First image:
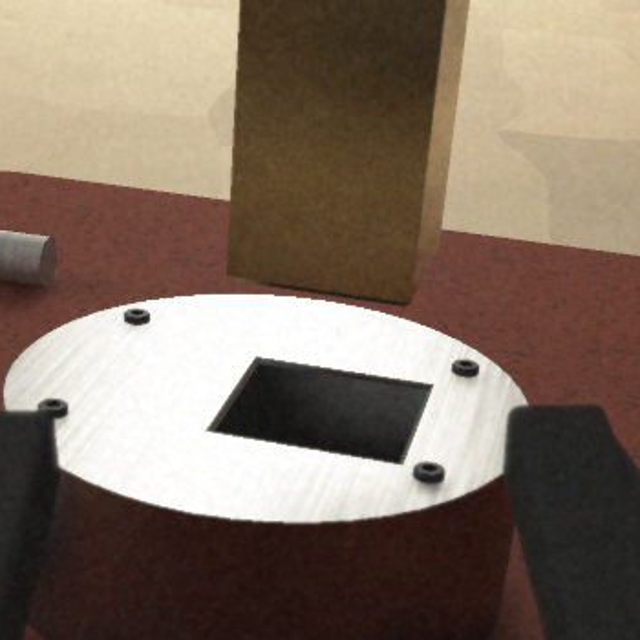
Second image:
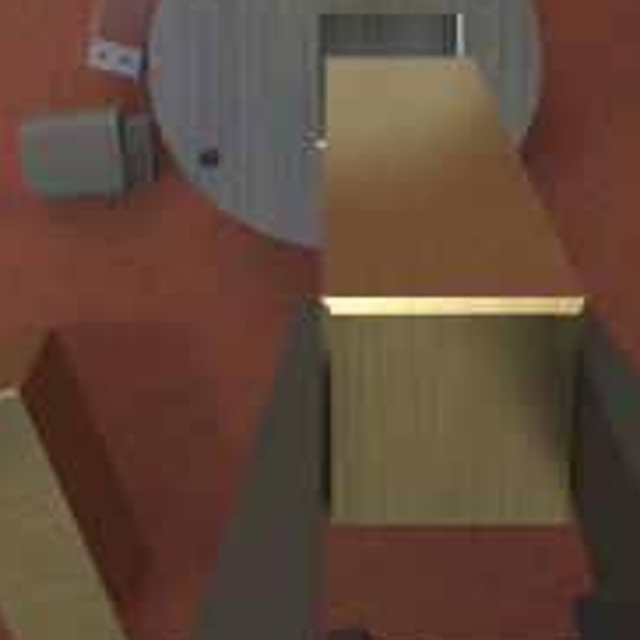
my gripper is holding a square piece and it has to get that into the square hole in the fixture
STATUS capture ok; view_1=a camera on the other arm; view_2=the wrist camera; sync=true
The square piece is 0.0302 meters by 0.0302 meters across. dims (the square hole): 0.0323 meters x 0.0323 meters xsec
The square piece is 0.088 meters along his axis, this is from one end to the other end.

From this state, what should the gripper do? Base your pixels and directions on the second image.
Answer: It's lined up and straight, so guide it straight in.
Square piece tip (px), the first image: (336, 266)
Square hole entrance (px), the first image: (324, 407)
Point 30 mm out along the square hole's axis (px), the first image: (338, 244)
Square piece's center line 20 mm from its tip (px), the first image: (347, 147)
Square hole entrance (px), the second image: (389, 80)
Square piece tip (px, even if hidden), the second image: (397, 123)
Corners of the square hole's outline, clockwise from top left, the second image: (321, 15), (458, 15), (455, 143), (322, 143)
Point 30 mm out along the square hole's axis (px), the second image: (398, 130)
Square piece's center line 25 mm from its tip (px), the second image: (407, 176)
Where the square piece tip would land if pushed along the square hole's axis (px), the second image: (389, 80)
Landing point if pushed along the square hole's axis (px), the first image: (324, 407)
